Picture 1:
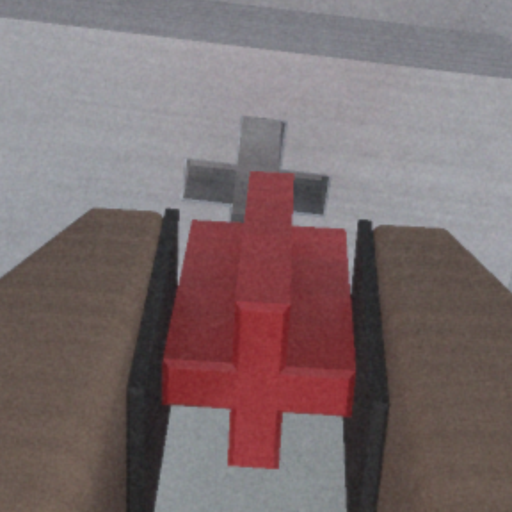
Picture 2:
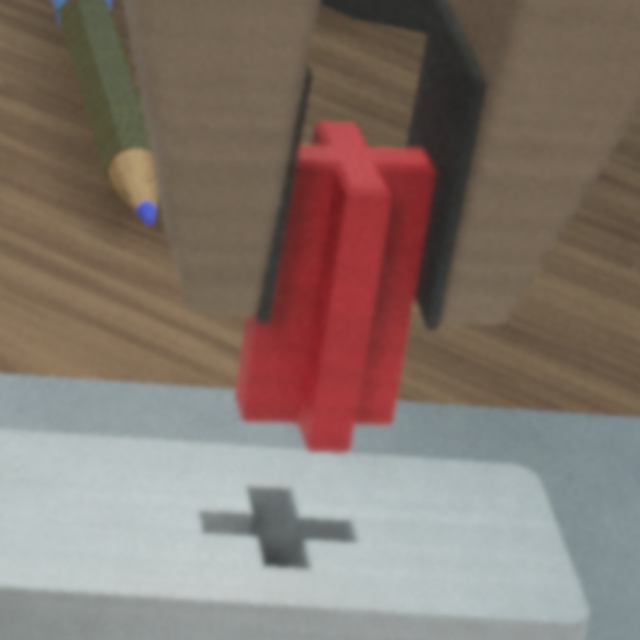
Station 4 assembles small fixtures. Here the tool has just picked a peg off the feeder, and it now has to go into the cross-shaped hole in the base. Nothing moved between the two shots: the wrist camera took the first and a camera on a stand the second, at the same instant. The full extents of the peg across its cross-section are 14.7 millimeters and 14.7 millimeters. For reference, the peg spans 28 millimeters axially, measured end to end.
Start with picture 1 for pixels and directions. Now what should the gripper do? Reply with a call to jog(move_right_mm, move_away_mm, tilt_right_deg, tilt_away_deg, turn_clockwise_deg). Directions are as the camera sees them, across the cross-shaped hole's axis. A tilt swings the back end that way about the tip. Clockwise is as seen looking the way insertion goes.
jog(-1.6, -0.5, 1, -1, 4)
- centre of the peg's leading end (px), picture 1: (267, 241)
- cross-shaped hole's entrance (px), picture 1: (255, 188)
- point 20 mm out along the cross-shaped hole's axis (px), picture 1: (249, 268)
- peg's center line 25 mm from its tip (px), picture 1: (258, 373)
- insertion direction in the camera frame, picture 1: [0.04, -0.43, 0.90]
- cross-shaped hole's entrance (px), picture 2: (277, 524)
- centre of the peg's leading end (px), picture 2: (312, 415)
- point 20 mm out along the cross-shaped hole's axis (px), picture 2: (306, 343)
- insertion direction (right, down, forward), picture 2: [-0.11, 0.91, 0.40]
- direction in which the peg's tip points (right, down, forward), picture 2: [-0.10, 0.91, 0.41]
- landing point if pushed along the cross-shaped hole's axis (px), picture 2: (294, 528)
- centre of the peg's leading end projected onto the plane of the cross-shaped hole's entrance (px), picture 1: (269, 193)
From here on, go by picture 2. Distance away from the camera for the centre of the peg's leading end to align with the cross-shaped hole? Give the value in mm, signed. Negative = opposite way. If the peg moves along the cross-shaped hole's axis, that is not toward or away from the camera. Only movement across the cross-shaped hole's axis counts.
0.1
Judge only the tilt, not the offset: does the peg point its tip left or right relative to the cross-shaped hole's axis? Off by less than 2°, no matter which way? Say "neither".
neither
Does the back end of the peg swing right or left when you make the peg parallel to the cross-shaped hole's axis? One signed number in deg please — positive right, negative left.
0
